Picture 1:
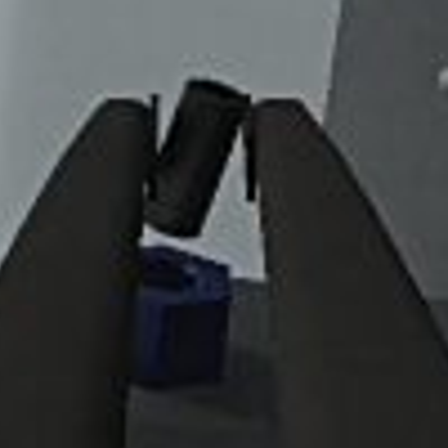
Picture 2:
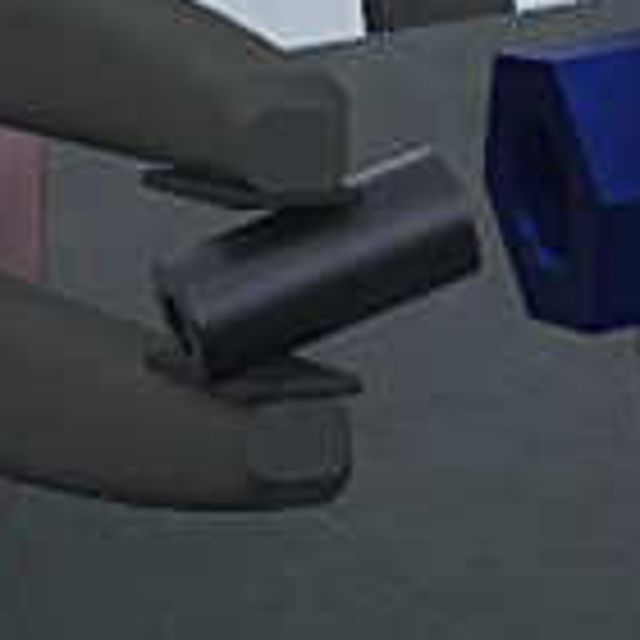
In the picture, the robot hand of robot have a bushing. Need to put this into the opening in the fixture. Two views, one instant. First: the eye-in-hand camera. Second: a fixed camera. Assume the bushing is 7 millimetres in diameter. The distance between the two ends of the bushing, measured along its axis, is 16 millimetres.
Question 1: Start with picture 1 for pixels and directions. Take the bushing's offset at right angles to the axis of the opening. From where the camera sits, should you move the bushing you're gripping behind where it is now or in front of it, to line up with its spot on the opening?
In front
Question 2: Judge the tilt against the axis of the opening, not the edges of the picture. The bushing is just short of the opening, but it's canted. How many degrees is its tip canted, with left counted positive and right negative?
+12.1°
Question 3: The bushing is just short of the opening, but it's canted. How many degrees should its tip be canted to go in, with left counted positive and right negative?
-12.1°
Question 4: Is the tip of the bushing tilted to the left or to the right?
The tip is tilted to the left.
